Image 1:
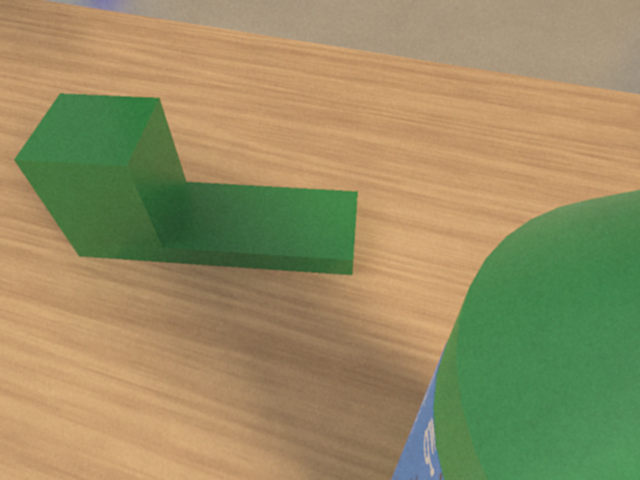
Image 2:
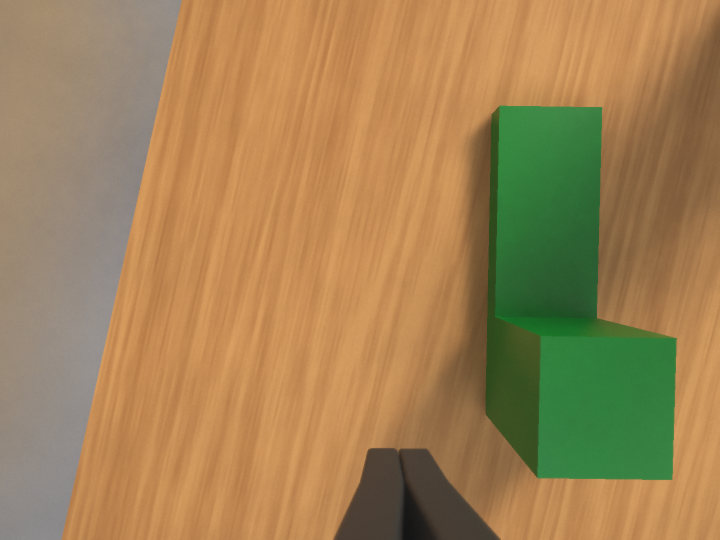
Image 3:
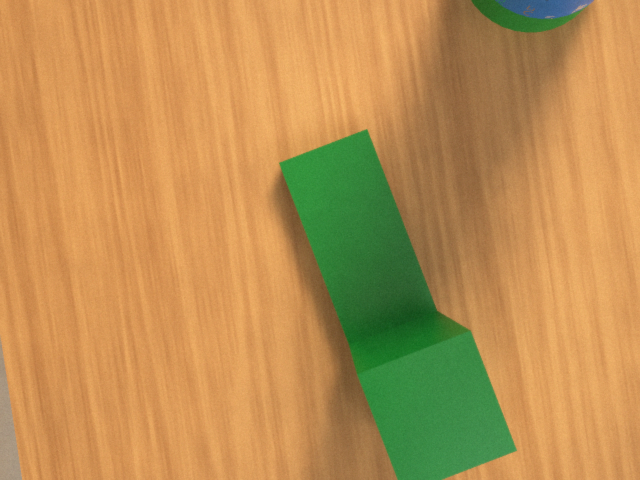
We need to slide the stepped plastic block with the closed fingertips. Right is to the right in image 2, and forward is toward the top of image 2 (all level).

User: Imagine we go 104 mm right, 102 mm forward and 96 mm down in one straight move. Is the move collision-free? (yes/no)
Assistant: no
